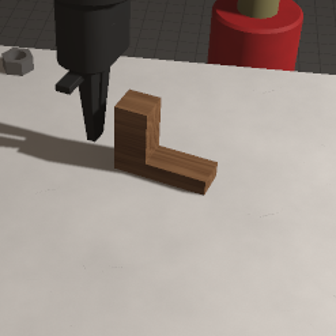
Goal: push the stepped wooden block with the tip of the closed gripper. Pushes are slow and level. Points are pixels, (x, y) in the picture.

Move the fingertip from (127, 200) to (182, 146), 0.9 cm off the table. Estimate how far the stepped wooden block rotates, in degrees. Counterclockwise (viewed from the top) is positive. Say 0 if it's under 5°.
62
